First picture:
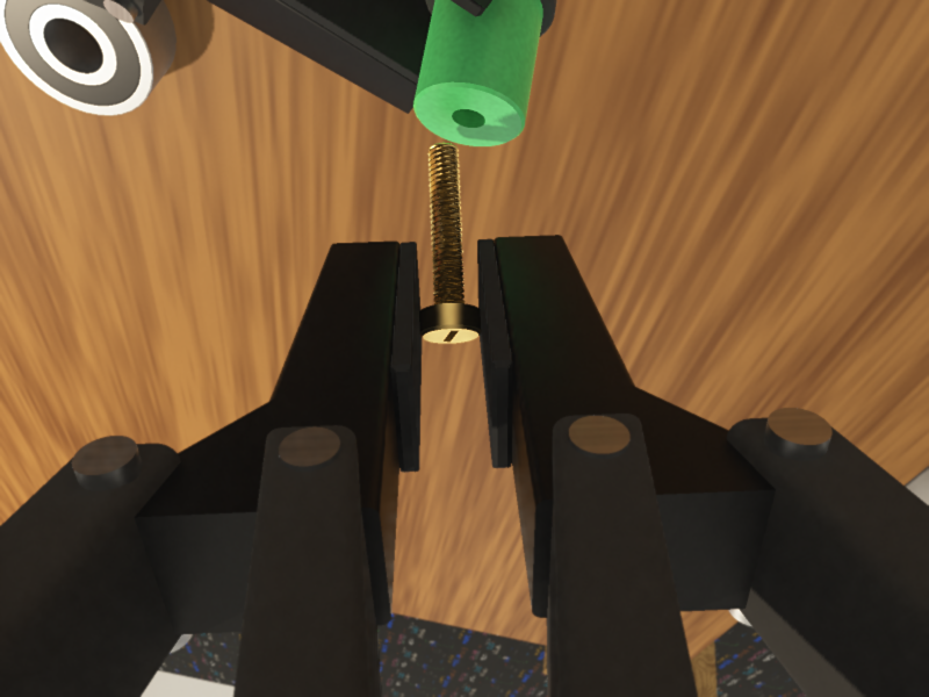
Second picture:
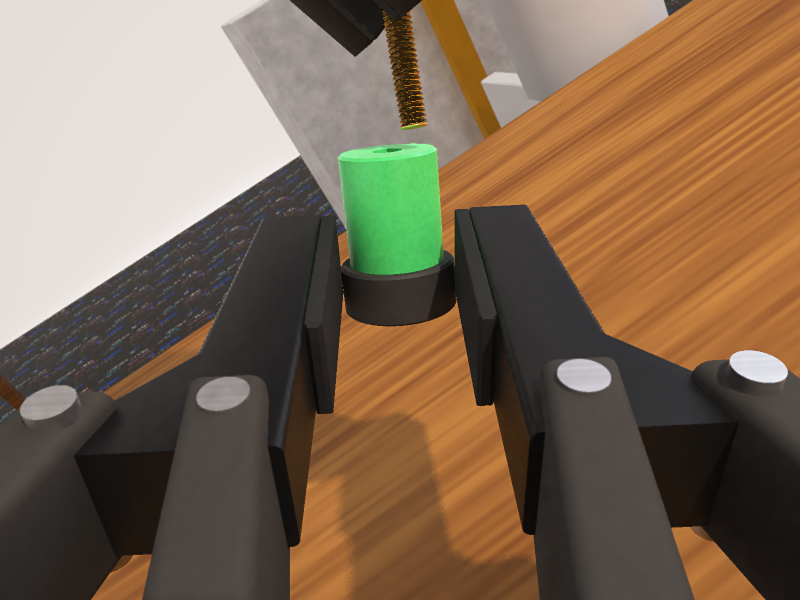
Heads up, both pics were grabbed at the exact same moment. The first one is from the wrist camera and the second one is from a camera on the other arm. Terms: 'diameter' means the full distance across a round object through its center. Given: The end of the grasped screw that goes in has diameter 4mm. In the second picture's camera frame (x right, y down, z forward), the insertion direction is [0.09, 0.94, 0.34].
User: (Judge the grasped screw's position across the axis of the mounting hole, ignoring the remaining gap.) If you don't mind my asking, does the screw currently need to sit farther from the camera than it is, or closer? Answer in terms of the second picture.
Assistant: farther

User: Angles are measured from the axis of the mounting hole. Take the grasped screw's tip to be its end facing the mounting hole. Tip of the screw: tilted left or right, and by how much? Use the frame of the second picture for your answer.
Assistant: Right by 4°

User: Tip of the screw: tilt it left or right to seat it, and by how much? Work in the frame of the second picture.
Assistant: Left by 4°

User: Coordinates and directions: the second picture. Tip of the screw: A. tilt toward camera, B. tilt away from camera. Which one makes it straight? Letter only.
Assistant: B

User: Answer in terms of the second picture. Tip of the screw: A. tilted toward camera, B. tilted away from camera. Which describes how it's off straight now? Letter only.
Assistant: A
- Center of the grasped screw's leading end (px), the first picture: (443, 149)
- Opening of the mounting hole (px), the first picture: (468, 118)
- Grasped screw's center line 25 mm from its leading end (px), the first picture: (450, 335)
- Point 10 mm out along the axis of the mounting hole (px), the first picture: (455, 190)
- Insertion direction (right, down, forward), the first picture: [0.17, -0.96, 0.25]
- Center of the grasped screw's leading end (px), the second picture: (414, 127)
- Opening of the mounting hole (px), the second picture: (387, 150)
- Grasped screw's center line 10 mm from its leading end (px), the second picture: (402, 54)
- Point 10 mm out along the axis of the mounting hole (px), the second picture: (380, 77)
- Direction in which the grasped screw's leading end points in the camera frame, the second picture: [0.16, 0.98, 0.15]
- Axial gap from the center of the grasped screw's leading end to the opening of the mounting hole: 3.0 mm
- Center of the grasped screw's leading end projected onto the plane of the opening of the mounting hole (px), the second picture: (415, 149)
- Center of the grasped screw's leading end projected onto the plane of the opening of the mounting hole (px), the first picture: (447, 128)

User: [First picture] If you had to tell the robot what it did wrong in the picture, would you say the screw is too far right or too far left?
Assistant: I'd say it's too far left.
